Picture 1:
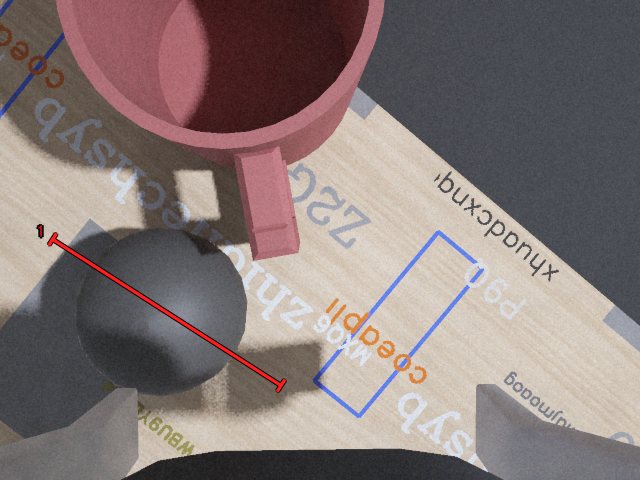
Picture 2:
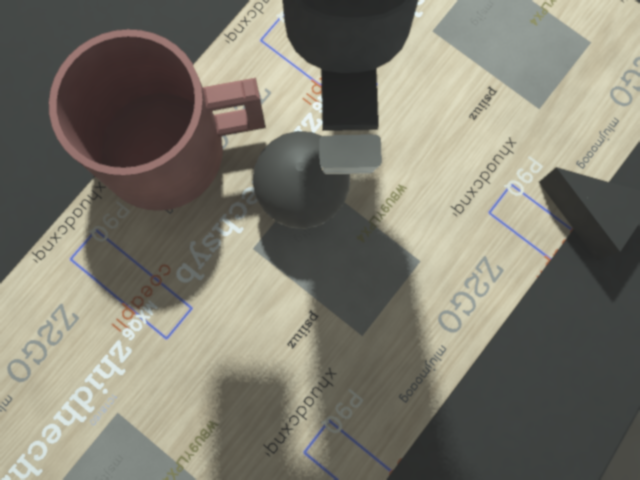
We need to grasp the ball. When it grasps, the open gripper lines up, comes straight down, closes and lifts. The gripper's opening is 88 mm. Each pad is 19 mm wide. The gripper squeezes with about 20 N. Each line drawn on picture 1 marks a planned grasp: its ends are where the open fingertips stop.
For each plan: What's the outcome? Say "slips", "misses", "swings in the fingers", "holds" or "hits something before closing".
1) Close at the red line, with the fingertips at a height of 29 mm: holds
